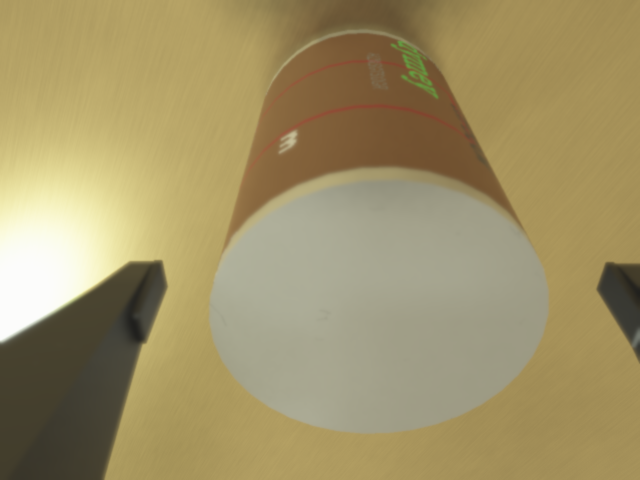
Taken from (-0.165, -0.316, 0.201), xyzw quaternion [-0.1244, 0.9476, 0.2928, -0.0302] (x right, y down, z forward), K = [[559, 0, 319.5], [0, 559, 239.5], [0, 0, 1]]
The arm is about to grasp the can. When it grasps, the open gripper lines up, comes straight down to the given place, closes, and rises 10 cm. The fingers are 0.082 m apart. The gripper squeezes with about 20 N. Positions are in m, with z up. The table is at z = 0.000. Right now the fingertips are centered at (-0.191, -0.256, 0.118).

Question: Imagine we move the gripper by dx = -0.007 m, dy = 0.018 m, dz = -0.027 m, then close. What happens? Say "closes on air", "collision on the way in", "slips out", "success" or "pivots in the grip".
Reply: success

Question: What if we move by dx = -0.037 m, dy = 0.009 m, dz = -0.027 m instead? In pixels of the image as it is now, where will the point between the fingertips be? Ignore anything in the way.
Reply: (506, 264)

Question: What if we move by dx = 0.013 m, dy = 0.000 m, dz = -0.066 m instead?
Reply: (318, 120)

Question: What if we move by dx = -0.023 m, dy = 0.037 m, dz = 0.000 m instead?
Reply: (426, 417)

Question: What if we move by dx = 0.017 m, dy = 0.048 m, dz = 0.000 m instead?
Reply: (245, 416)

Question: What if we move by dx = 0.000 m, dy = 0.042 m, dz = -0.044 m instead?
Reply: (325, 291)

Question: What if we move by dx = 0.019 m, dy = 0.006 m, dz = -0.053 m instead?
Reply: (290, 156)

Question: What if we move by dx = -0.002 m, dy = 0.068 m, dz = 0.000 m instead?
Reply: (305, 478)
